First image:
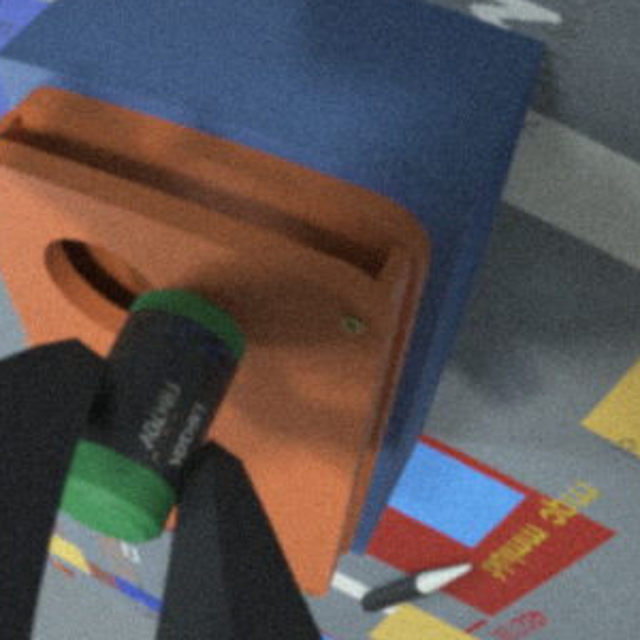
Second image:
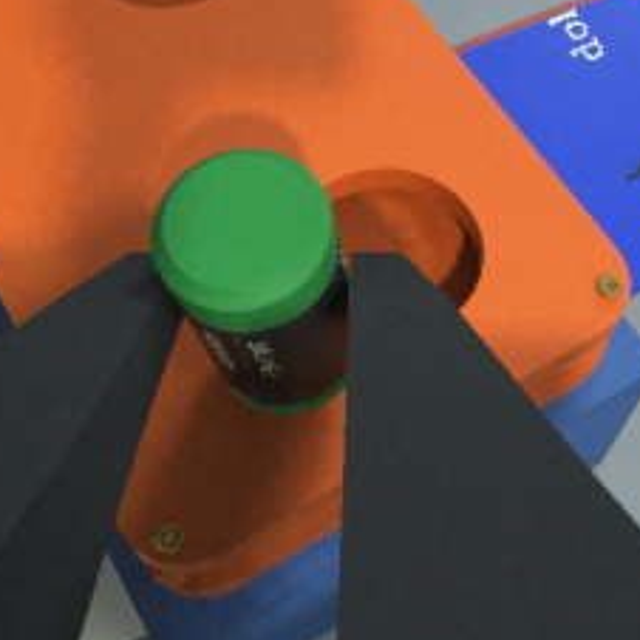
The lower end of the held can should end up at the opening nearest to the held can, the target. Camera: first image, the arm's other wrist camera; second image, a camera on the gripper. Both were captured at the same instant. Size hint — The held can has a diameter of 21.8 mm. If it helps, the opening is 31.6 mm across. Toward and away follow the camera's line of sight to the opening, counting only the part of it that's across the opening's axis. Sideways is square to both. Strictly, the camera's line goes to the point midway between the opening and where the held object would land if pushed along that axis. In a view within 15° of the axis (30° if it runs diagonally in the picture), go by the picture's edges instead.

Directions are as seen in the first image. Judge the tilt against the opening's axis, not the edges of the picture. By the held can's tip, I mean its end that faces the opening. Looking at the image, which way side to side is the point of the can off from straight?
Left
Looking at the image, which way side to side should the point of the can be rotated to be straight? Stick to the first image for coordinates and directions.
Right
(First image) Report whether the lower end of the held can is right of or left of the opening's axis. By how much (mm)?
16.2 mm right
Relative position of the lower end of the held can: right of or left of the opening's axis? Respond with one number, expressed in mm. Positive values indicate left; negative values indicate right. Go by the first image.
-16.2
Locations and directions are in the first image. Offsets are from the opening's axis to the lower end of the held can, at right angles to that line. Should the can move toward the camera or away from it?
away
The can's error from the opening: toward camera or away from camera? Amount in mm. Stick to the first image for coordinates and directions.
Toward camera, 17.5 mm.
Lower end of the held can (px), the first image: (194, 319)
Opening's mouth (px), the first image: (108, 294)
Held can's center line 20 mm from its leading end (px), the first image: (148, 411)
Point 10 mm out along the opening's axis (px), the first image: (81, 331)
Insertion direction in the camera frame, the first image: [0.48, -0.80, 0.36]
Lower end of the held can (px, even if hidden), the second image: (292, 350)
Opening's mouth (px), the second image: (386, 249)
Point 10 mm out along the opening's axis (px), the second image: (387, 217)
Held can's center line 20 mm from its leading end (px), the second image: (268, 294)
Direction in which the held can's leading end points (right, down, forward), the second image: [0.10, 0.41, 0.91]
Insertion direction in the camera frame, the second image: [0.00, 0.45, 0.89]
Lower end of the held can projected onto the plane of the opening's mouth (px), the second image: (293, 357)
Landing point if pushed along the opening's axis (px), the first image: (201, 308)
